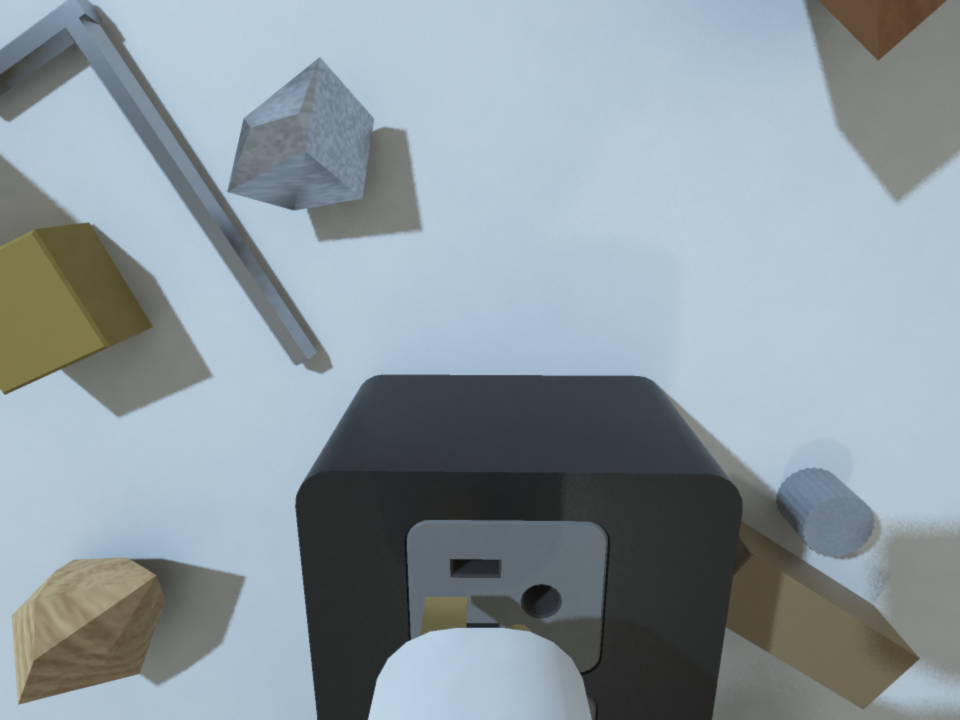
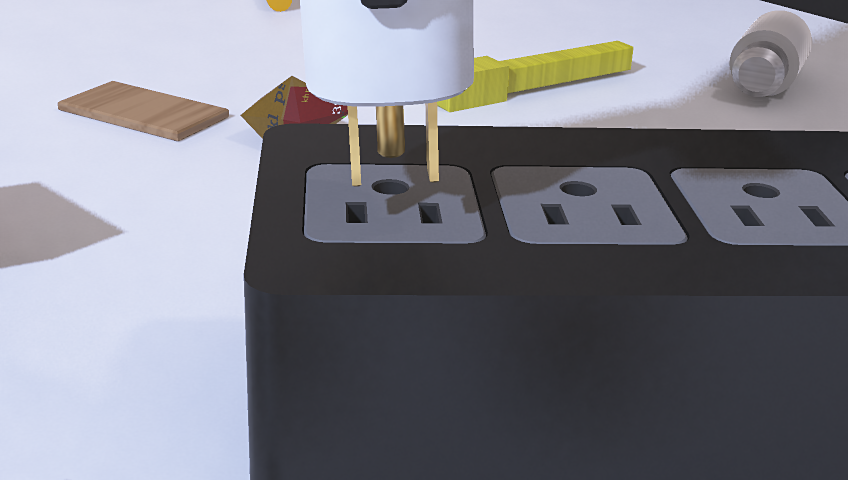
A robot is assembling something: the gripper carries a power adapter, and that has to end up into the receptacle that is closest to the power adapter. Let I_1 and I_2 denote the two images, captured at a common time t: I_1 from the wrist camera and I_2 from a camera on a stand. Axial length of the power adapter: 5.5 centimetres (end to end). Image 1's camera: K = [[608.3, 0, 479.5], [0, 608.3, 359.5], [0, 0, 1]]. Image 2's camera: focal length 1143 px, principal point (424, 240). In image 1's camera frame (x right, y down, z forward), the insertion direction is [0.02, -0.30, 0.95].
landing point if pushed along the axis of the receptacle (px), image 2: (391, 210)
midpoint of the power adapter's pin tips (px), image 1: (480, 635)
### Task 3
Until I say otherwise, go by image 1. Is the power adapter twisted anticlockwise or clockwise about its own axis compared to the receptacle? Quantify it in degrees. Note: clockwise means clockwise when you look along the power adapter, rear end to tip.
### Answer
0.0°
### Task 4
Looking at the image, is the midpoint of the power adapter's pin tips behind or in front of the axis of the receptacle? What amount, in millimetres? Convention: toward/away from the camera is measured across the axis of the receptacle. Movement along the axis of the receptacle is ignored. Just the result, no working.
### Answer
0.3 mm in front
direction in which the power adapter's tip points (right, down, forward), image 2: [0.03, 0.90, 0.43]
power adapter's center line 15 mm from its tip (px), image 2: (389, 81)
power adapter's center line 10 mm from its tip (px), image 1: (480, 684)
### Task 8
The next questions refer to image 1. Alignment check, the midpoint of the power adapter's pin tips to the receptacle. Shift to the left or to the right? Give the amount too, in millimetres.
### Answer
4.3 mm right
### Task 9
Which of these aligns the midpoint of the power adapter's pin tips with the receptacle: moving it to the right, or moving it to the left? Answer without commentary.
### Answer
right
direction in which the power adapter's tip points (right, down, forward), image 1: [0.00, -0.23, 0.97]
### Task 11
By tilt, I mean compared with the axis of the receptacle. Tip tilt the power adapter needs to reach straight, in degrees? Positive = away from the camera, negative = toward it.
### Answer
-3.9°
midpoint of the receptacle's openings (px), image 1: (506, 601)
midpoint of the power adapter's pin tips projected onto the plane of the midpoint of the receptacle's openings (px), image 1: (480, 599)
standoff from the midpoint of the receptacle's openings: 8.3 mm
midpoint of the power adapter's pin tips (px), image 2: (393, 166)
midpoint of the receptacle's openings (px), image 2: (391, 200)
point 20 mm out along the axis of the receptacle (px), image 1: (509, 700)
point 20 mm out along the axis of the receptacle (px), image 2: (395, 92)
